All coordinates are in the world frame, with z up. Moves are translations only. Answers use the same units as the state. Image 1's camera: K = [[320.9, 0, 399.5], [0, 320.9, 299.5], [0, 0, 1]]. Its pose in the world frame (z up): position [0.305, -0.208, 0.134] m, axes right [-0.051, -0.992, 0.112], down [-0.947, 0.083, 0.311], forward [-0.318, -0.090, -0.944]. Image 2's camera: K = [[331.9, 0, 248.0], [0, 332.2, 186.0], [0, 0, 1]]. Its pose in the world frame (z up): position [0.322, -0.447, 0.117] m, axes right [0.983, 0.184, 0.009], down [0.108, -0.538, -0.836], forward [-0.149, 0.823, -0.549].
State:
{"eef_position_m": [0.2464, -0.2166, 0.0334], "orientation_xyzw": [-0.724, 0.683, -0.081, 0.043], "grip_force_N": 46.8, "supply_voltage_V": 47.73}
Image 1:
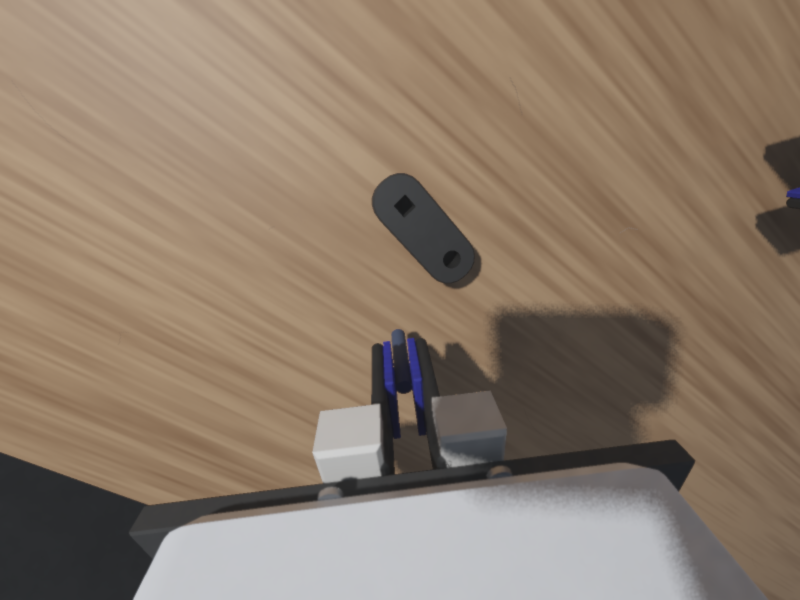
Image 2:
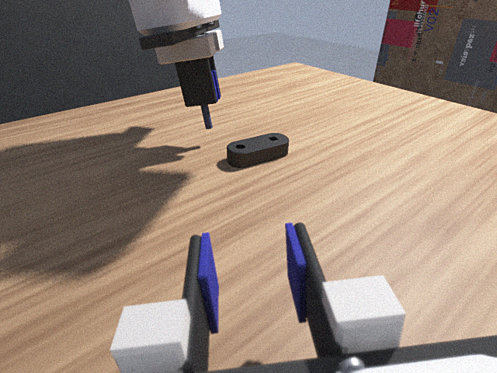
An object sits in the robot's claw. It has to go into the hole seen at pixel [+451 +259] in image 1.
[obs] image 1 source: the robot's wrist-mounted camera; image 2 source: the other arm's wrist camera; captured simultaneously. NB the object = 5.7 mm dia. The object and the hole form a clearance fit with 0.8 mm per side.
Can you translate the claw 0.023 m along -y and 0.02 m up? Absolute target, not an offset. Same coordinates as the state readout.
[0.2464, -0.2396, 0.0534]
